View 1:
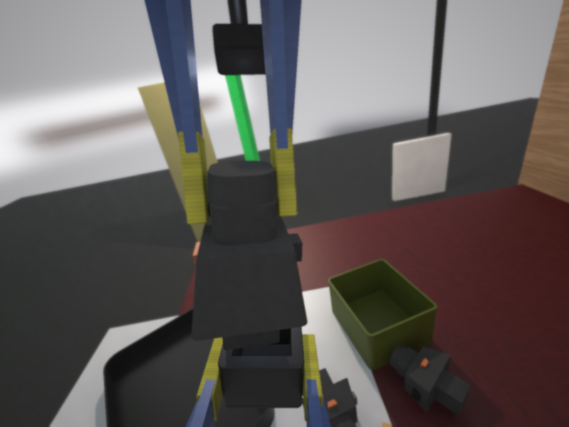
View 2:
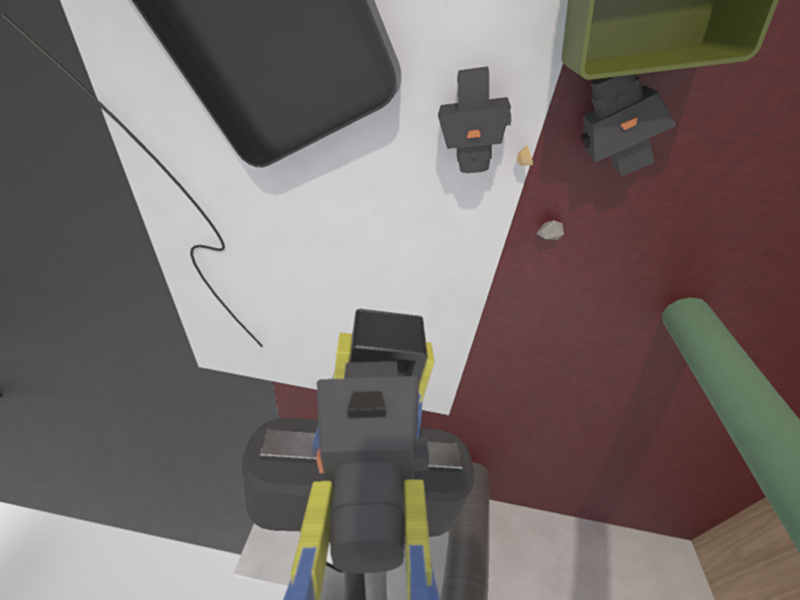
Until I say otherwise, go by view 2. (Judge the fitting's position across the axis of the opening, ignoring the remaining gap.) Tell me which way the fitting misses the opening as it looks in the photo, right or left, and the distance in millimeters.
Left, 6 millimeters

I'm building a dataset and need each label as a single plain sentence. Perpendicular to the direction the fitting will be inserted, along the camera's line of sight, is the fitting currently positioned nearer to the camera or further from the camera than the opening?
It is positioned nearer to the camera.

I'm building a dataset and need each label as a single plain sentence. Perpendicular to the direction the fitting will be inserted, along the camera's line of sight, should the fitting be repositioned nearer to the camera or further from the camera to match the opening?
It should be repositioned further from the camera.

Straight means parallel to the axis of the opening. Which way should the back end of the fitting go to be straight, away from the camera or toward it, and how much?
Away from the camera, 2 degrees.

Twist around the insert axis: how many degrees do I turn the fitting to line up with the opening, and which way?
10°, clockwise

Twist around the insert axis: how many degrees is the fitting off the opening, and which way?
10°, counterclockwise
